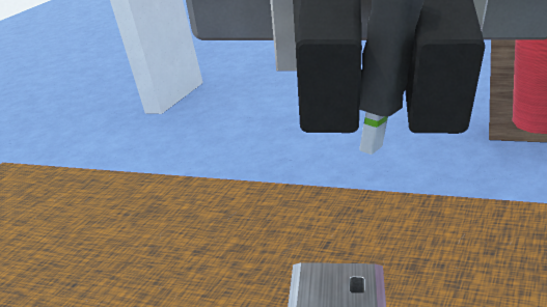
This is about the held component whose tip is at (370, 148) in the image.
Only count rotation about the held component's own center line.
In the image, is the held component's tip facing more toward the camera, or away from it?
away

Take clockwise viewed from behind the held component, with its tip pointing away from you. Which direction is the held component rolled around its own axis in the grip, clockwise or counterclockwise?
clockwise
